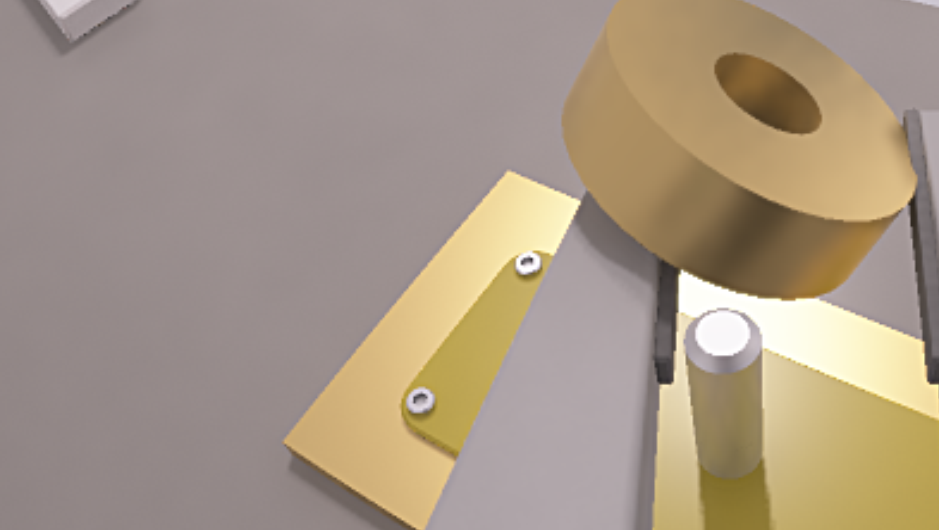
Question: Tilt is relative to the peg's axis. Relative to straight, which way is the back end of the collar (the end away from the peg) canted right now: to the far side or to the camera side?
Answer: Far side

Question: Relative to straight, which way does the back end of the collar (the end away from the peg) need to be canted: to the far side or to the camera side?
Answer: Camera side

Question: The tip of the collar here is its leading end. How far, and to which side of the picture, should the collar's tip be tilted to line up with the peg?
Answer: 29.4° to the right

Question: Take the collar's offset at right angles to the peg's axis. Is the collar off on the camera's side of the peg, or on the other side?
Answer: the camera's side

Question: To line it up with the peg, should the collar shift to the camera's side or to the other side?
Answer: the other side
